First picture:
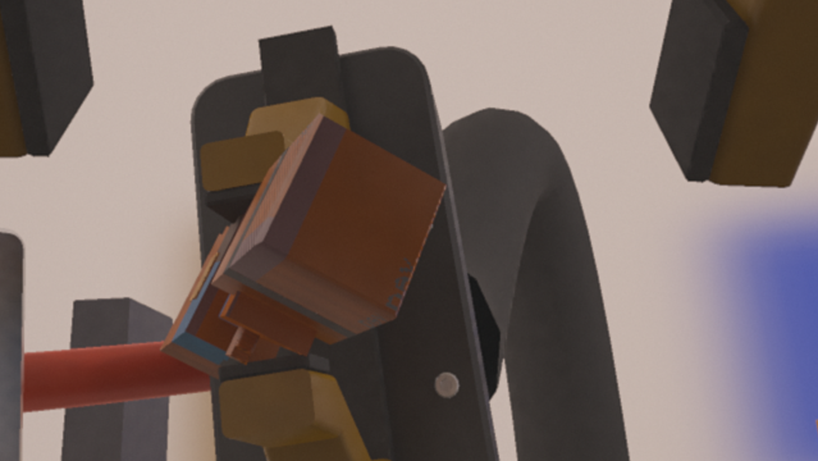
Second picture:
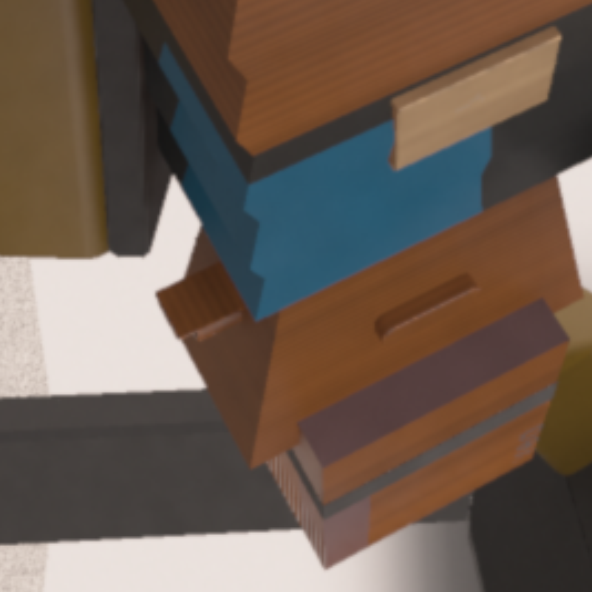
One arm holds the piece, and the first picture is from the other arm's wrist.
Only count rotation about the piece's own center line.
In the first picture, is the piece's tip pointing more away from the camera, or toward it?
Toward

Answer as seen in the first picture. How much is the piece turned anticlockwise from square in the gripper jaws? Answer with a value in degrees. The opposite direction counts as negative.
-31

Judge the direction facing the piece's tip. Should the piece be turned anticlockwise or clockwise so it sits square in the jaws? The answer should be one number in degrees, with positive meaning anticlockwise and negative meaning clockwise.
31
